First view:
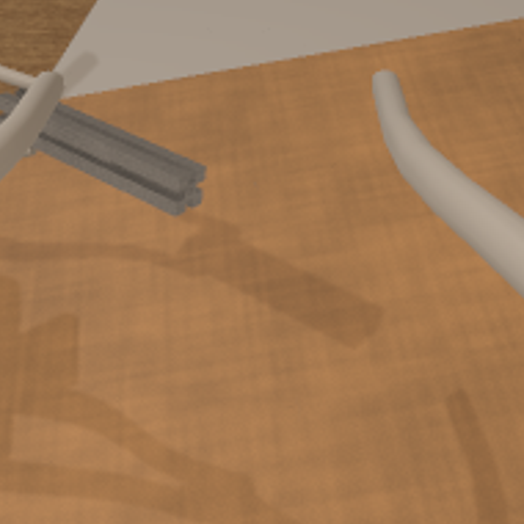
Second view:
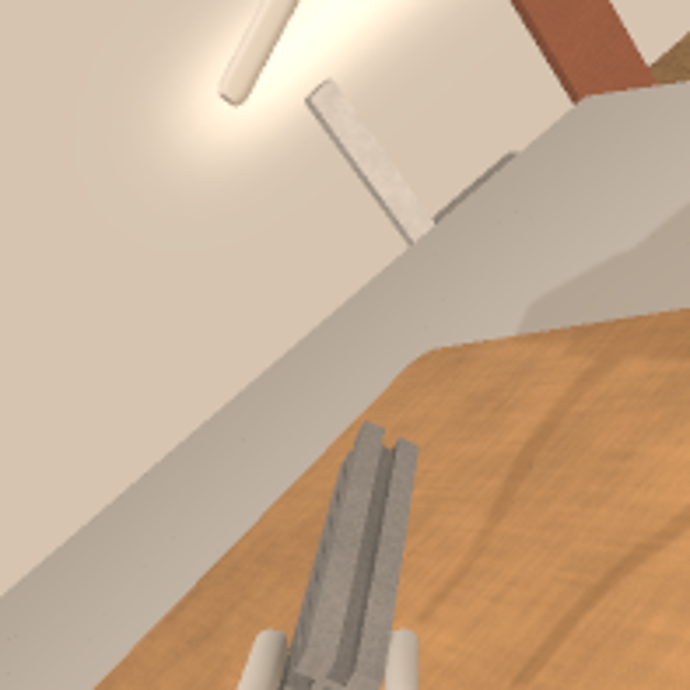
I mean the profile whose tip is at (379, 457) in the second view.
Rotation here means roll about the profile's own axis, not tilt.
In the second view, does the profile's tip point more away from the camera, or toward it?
away

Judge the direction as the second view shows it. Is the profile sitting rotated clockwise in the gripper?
yes

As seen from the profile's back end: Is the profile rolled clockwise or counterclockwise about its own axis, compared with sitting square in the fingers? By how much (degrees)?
27.3° clockwise

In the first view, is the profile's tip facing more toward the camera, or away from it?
toward

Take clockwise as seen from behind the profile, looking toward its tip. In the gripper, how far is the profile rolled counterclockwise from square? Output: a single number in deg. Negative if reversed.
-27.3

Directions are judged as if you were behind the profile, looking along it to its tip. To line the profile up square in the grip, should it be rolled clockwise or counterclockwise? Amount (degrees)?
27.3° counterclockwise
